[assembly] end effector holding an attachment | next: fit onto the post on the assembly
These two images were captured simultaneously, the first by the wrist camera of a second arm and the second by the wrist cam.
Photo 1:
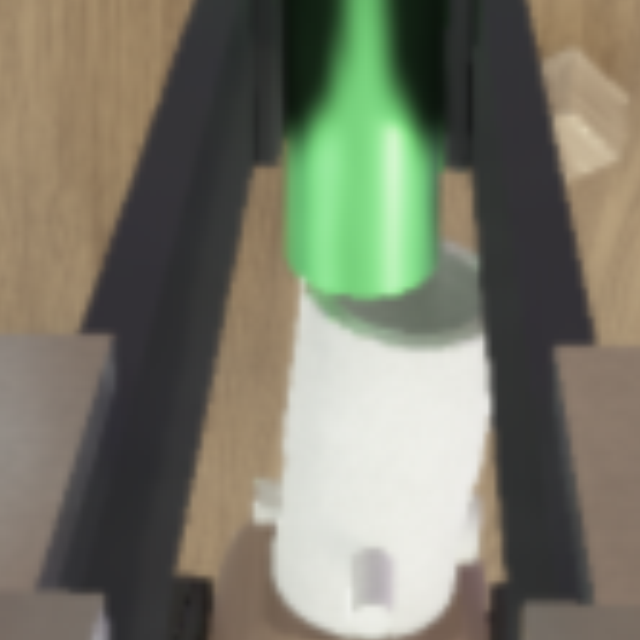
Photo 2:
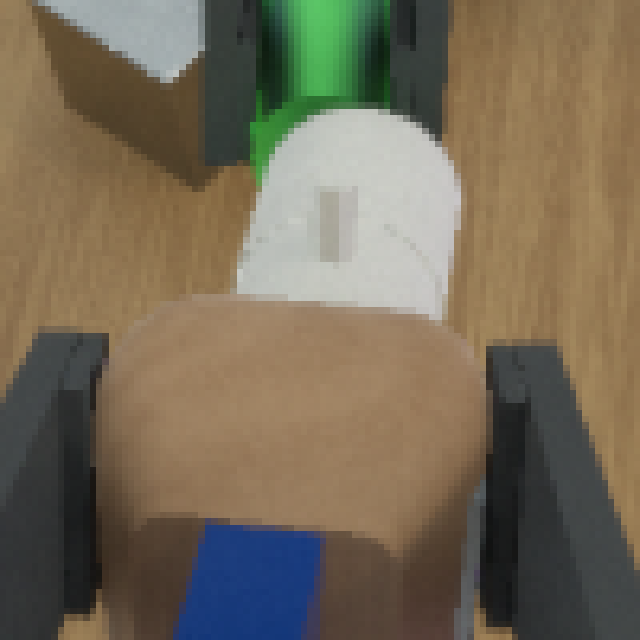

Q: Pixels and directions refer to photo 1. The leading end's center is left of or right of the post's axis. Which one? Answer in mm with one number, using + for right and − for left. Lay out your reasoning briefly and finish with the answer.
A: Leading end at (407, 285), post at (362, 251)
Gap along the axis ≈ 4.9 mm
Pushed straight on, it lands at (407, 244)
Its miss has a component of 45.0 px right
Scale that way ≈ 9.87 px/mm
Offset = 45.0 / 9.87 = 4.6 mm
Answer: 4.6

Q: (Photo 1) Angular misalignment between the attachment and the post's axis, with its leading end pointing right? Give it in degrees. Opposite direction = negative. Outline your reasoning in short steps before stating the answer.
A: Leading end at (407, 285)
30 mm back along its center line: (372, 510)
If it were straight, that would be at (402, 512)
The difference has a component of 30.2 px left
At about 9.07 px/mm, that's 30.2 / 9.07 = 3.3 mm
Its rear end leans asin(3.3 / 30) = 6° that way, so its leading end points right
Answer: 6
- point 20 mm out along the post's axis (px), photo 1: (361, 411)
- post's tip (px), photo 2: (321, 159)
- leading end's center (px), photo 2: (362, 195)
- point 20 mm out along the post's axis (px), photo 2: (317, 256)
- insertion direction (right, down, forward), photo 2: [0.03, -0.62, 0.78]
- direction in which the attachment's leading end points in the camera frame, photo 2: [0.14, -0.62, 0.77]
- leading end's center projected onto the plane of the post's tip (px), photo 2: (362, 172)

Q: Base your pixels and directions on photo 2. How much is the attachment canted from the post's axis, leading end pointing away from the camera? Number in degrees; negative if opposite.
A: 0

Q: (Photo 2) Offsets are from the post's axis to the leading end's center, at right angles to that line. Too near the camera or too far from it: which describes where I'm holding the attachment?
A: Too far from it.

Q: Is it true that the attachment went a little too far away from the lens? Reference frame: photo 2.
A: Yes
